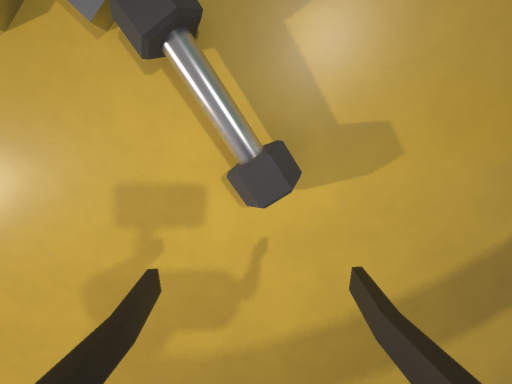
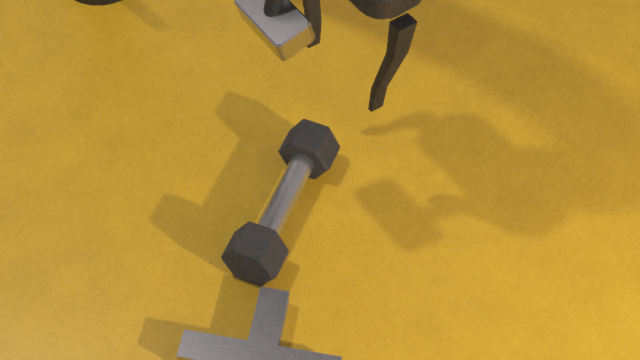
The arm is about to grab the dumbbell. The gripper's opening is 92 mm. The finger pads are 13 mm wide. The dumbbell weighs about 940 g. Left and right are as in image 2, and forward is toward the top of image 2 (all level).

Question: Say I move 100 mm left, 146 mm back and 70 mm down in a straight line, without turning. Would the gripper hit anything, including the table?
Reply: No.
